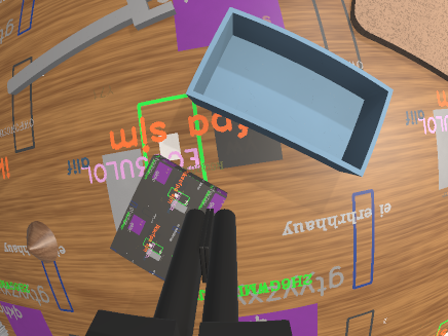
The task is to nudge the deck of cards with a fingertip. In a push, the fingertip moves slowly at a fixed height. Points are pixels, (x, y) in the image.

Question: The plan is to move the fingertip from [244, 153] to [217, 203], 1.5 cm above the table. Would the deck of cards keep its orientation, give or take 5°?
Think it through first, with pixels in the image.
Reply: In the image, it goes mostly down.
The center of mass is at [165, 222].
The push's line passes right of the center of mass.
Pushing down, right of the center of mass, turns it clockwise.
Answer: No
